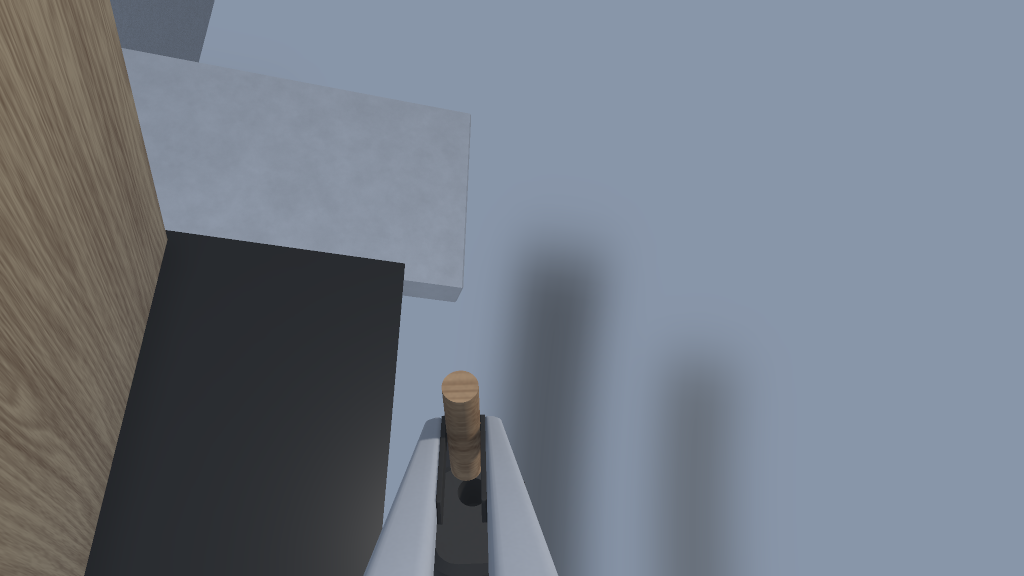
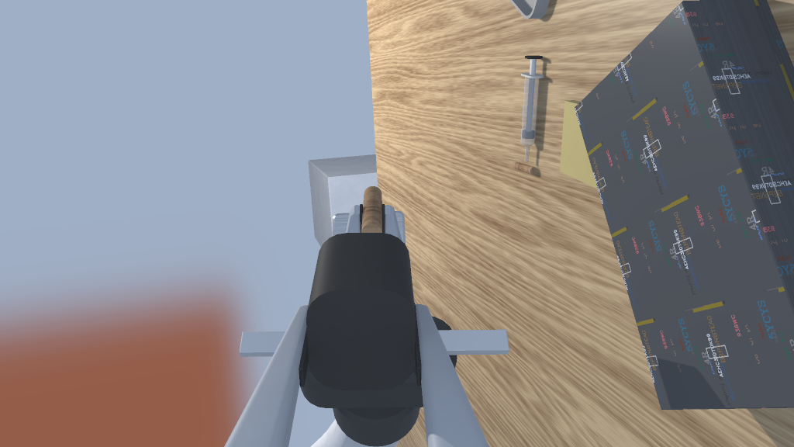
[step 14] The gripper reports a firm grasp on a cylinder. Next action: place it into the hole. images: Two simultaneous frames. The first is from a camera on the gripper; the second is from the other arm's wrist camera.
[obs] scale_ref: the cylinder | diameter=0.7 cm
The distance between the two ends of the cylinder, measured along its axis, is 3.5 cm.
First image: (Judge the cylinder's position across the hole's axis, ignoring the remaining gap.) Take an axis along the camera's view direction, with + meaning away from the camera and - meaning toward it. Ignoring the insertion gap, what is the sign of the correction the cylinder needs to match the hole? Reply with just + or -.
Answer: +
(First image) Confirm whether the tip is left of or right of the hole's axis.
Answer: left
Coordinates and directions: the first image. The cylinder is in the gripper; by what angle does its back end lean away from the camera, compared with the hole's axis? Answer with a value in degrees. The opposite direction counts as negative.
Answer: 0
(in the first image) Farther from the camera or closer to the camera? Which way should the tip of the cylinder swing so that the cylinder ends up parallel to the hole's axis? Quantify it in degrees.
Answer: 0°
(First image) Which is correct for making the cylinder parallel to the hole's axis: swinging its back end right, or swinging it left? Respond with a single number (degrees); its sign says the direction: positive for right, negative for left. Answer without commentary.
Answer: 0
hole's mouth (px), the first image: (472, 491)
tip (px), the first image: (466, 466)
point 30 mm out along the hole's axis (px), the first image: (468, 437)
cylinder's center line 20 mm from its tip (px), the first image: (463, 423)
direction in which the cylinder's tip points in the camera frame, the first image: [-0.01, 0.62, 0.79]
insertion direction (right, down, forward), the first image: [-0.01, 0.62, 0.79]
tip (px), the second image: (371, 233)
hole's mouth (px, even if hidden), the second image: (367, 257)
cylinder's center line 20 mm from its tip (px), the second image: (372, 209)
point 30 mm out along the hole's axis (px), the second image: (369, 214)
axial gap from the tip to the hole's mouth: 28.1 mm
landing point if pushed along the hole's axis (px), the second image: (370, 275)
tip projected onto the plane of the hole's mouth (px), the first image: (470, 514)
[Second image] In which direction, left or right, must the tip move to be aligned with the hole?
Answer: left
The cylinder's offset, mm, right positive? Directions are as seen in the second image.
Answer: 1.0 mm
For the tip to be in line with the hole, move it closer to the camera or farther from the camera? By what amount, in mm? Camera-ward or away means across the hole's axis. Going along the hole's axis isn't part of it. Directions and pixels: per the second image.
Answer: 5.9 mm closer
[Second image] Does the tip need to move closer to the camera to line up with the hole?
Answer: yes
